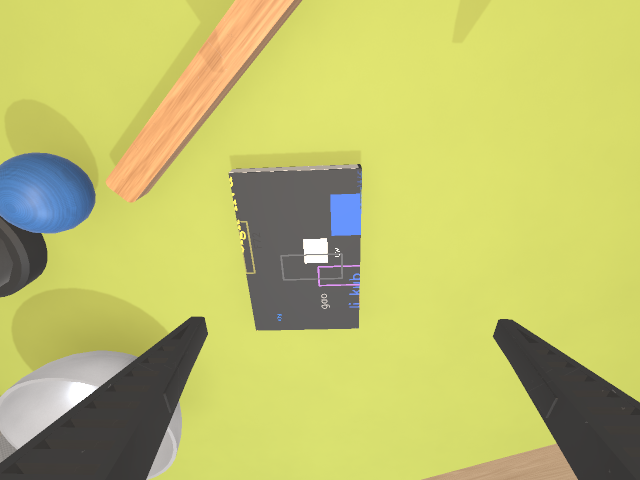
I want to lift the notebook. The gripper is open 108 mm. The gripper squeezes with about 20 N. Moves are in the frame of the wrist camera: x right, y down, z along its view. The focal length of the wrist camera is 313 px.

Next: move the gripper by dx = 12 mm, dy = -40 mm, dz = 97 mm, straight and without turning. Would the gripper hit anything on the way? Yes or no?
No

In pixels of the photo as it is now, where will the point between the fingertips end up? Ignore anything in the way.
(354, 229)

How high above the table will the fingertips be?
17 mm
